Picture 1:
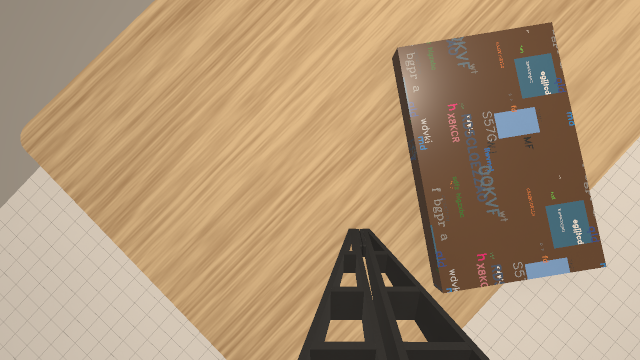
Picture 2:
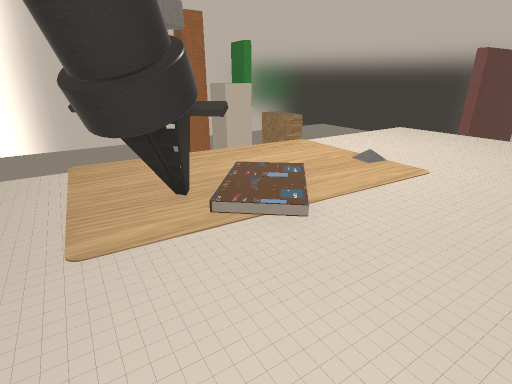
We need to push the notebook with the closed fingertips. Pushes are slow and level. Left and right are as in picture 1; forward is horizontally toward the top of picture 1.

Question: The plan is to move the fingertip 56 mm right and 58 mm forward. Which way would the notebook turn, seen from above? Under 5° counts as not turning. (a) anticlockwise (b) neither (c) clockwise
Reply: c

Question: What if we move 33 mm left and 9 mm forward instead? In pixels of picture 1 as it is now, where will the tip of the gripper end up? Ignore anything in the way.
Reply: [298, 217]
